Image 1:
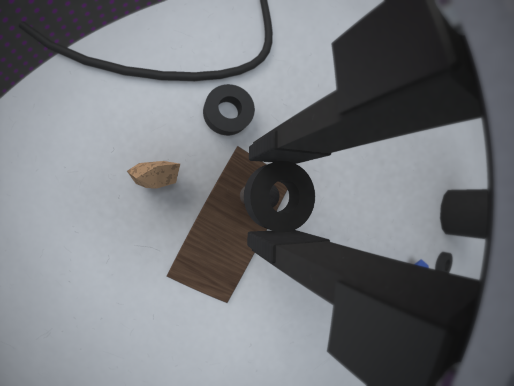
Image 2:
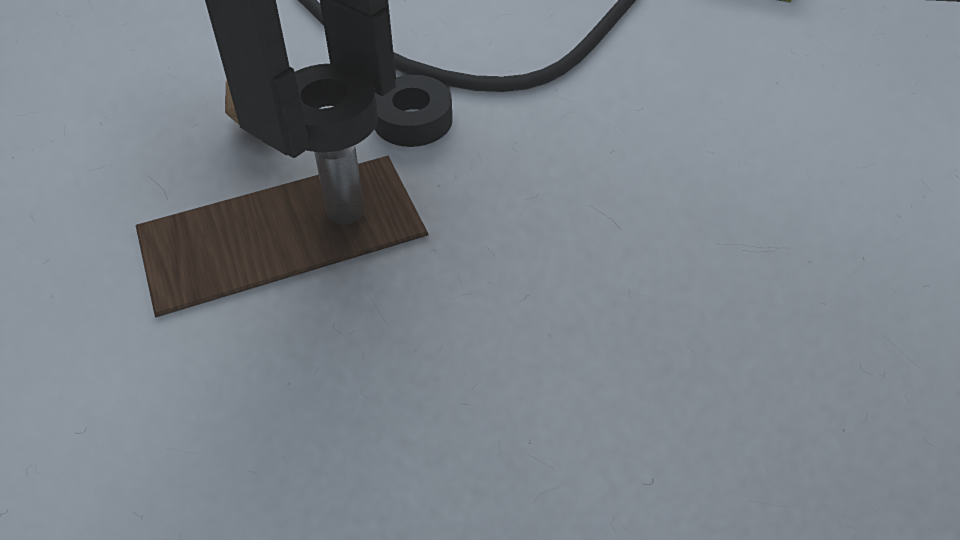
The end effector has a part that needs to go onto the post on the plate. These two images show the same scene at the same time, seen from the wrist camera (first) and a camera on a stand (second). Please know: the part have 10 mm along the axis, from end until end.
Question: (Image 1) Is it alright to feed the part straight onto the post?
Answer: Yes. It's lined up and straight, so slide it straight on.
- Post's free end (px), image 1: (267, 196)
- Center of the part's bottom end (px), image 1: (275, 196)
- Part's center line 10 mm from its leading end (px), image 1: (284, 196)
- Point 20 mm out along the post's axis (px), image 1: (284, 196)
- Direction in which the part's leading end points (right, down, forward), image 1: [-0.32, 0.01, 0.95]
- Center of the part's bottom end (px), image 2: (329, 120)
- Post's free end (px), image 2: (334, 145)
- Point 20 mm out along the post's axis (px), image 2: (325, 94)
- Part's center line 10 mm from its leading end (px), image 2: (324, 94)
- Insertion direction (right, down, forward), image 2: [0.01, 0.66, 0.75]
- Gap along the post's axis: 10.2 mm
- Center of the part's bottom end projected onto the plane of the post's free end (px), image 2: (333, 145)
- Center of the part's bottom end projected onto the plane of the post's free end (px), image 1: (267, 196)
